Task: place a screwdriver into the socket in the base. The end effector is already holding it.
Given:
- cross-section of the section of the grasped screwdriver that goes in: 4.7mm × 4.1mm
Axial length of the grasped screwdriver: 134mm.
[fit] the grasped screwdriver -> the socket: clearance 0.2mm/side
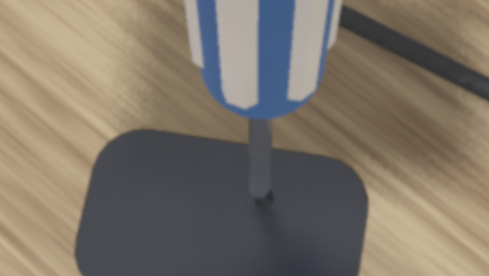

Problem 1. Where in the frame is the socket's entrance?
[264, 197]
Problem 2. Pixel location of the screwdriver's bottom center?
[259, 189]
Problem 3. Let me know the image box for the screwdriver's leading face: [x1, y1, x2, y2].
[249, 180, 269, 197]
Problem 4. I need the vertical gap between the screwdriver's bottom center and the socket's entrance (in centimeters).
0.66
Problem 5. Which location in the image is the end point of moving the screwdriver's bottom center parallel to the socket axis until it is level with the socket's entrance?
[261, 197]
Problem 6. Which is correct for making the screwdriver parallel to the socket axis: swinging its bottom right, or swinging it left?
Right
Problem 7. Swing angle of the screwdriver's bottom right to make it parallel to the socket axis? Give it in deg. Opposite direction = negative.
3
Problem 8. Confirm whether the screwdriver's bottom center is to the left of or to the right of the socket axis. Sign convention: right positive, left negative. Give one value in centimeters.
-0.07
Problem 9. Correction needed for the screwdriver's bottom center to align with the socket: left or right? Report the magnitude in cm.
0.07 cm right
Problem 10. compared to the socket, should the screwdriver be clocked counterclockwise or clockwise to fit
clockwise
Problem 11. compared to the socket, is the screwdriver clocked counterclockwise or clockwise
counterclockwise
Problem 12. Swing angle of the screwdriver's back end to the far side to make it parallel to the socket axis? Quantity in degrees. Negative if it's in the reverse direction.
1
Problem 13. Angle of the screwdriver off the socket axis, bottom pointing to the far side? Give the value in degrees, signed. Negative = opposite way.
1
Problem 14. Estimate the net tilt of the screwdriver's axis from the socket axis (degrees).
4
